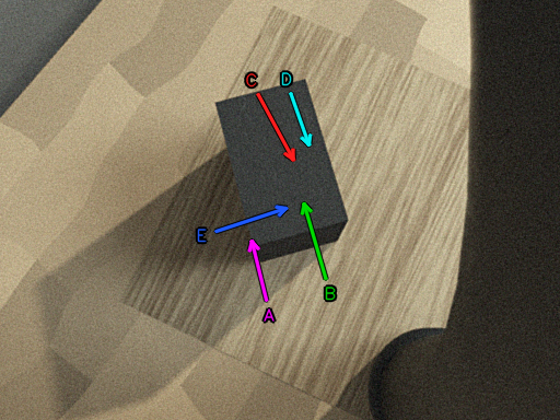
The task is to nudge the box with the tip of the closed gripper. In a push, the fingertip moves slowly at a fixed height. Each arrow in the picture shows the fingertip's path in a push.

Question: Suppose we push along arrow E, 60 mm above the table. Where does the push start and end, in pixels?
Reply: From (216, 231) to (286, 208)

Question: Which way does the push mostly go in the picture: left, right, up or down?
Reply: right

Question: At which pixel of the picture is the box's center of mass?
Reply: (281, 177)

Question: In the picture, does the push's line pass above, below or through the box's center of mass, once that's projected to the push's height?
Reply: Below it

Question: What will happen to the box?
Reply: It slides, and turns counterclockwise by about 30° (seen from above).
